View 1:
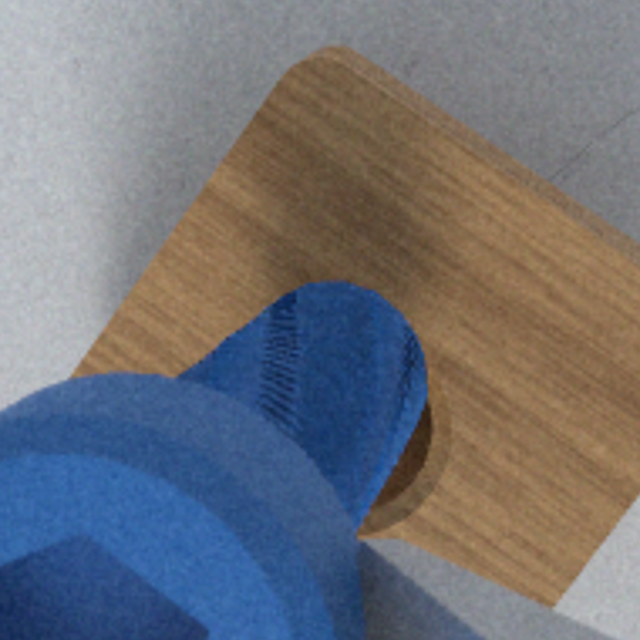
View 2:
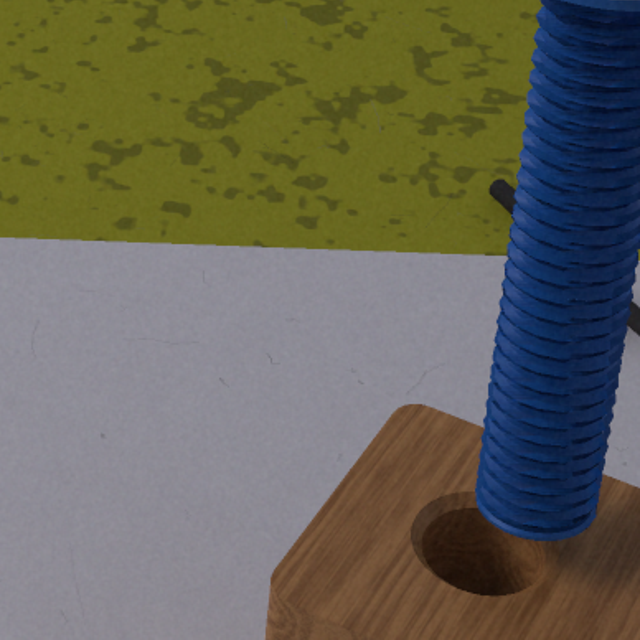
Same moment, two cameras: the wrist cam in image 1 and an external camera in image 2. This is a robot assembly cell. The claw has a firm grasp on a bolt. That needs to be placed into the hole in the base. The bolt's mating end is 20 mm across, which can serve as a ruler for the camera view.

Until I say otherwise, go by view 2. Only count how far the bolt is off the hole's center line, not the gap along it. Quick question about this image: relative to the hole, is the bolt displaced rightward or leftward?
It's displaced rightward.
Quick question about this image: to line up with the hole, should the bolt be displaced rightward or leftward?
It should be displaced leftward.
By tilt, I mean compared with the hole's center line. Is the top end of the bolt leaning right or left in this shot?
Left.
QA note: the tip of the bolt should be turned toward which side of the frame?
Left
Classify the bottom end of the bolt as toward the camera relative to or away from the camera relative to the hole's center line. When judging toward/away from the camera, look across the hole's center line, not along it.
Away
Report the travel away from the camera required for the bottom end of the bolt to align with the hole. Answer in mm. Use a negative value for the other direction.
-2.5
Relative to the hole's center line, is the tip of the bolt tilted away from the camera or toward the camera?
Toward
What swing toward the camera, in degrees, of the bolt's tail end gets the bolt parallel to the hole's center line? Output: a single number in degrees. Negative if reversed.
+5.8
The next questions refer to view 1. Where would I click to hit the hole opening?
(336, 426)
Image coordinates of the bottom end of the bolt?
(335, 372)
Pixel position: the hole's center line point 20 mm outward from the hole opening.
(331, 463)
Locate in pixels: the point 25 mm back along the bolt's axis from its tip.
(298, 415)
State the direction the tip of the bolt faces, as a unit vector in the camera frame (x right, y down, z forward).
[0.32, -0.03, 0.95]
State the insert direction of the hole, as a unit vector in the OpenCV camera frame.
[0.22, -0.03, 0.98]
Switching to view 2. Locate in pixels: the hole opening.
(484, 542)
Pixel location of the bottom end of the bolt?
(534, 506)
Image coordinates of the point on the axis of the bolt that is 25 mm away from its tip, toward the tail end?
(553, 379)
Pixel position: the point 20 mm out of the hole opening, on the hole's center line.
(501, 452)
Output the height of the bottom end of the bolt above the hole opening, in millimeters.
7.9
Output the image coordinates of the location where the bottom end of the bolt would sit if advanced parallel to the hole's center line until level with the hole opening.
(527, 541)
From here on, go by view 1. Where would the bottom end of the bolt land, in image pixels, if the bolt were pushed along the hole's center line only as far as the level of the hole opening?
(337, 360)
